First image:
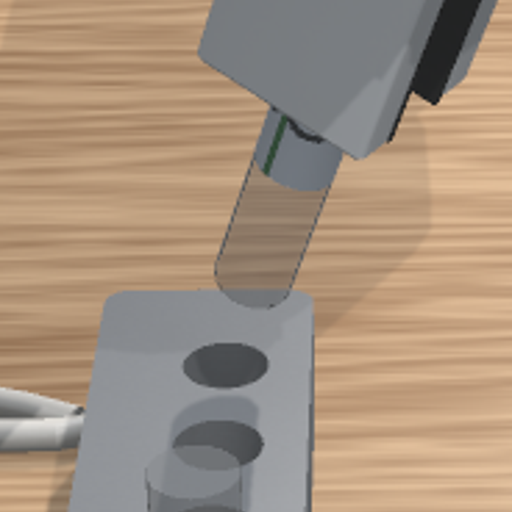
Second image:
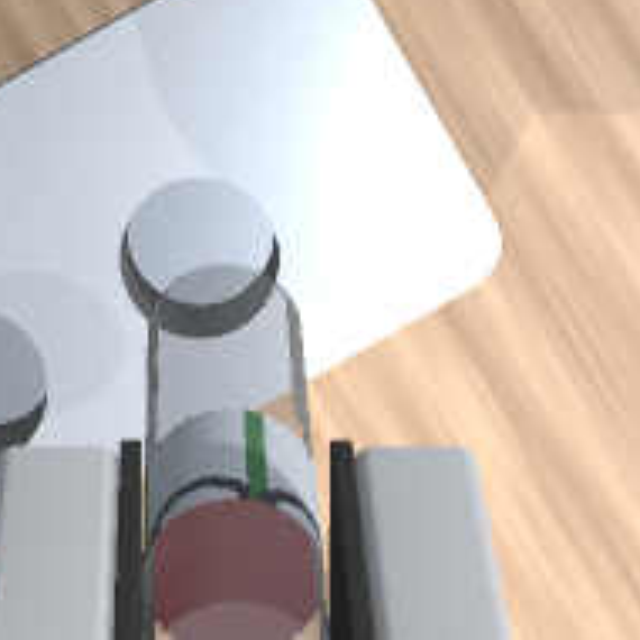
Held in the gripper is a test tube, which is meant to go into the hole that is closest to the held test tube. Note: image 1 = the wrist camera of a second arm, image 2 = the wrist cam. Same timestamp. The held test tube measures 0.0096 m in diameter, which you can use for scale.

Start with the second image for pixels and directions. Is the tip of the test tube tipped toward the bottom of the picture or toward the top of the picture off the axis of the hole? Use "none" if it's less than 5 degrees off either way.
Up
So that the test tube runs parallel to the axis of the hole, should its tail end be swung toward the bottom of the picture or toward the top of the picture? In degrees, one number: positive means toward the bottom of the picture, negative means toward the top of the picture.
-20
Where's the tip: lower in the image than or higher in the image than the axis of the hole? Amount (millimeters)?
3 mm lower
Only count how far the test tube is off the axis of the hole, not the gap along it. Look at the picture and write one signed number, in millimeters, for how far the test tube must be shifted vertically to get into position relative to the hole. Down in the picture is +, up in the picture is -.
-3 mm
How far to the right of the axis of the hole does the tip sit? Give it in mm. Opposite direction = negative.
2
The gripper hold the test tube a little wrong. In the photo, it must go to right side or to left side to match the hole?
Left side
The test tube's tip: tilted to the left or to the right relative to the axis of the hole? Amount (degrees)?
1 degree left
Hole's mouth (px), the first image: [225, 365]
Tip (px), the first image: [250, 284]
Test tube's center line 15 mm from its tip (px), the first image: [286, 186]
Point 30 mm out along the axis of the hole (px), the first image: [217, 140]
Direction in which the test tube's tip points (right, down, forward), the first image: [-0.26, 0.60, 0.76]
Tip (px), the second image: [224, 326]
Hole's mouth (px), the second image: [199, 257]
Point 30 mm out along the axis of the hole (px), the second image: [196, 323]
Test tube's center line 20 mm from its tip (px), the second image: [230, 501]
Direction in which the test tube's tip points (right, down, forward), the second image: [0.00, -0.28, 0.96]
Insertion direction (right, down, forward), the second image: [0.01, 0.07, 1.00]
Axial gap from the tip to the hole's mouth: 11 mm
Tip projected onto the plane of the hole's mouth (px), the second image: [223, 301]
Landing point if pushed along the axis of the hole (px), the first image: [252, 365]
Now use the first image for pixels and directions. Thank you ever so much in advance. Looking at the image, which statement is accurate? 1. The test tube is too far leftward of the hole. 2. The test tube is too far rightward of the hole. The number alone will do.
2
